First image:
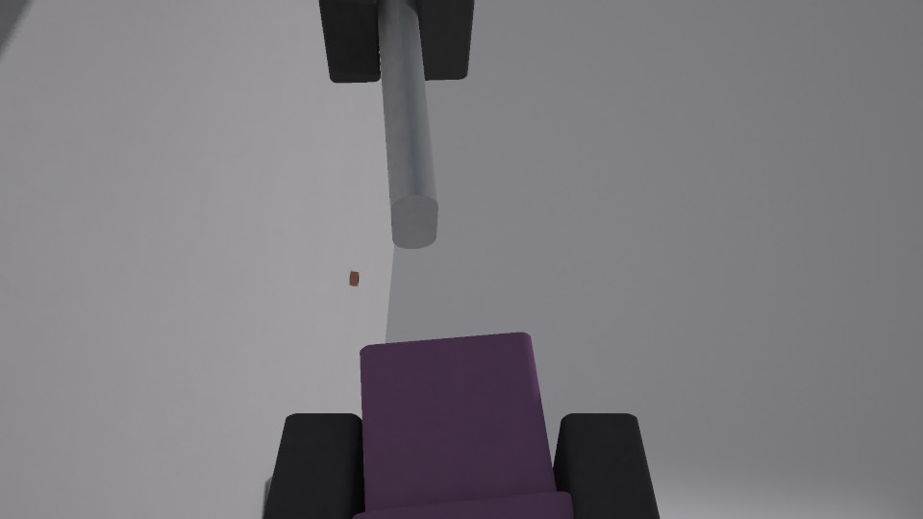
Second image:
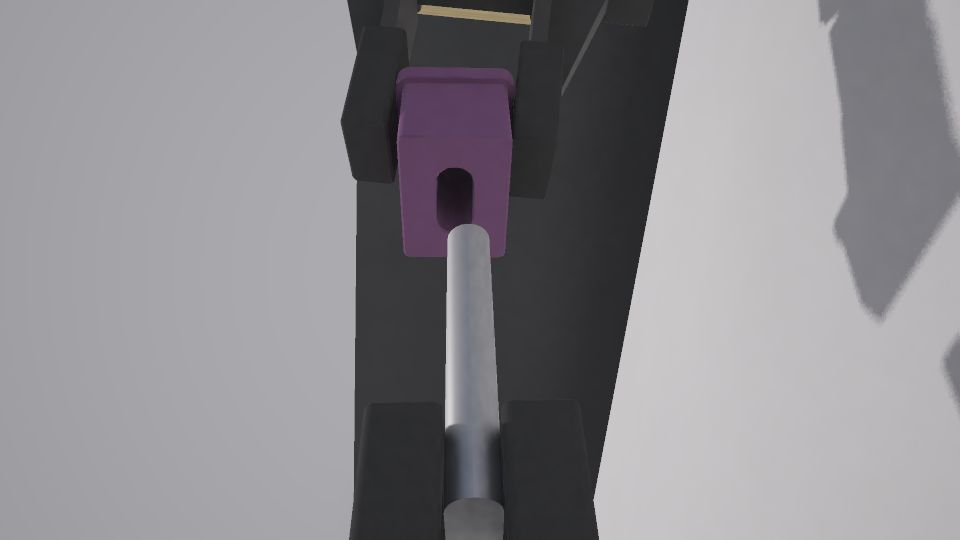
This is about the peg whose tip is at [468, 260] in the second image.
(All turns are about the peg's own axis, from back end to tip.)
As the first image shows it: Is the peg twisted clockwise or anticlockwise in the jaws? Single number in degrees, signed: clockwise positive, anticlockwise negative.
0
